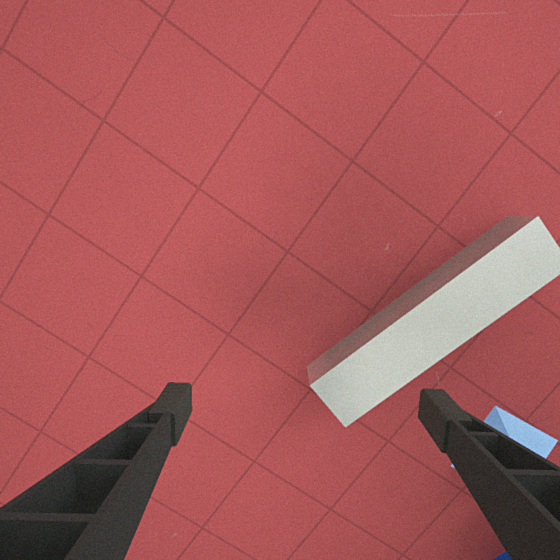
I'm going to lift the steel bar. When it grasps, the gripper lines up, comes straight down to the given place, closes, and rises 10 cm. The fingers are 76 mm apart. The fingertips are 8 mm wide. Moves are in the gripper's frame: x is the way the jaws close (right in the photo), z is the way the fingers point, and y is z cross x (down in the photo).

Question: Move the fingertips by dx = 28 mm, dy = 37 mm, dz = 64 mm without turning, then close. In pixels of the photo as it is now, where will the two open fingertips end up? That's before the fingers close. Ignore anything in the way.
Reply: [275, 403] and [418, 406]

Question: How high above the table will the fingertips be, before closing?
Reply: 13 mm

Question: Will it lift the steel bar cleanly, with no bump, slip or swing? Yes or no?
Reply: No

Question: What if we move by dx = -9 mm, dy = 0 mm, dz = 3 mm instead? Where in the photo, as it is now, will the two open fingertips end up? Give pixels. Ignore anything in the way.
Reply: [168, 392] and [389, 398]

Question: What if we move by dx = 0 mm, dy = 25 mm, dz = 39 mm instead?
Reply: [214, 404] and [380, 408]

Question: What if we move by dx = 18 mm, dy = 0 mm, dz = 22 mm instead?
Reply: [251, 371] and [443, 376]

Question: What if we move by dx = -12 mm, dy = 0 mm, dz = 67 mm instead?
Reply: [200, 332] and [346, 335]

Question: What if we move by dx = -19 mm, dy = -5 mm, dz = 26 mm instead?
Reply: [160, 352] and [348, 357]

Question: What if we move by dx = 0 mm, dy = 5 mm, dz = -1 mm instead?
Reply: [192, 412] and [418, 418]

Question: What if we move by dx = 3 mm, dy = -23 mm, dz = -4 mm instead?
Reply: [199, 336] and [440, 342]
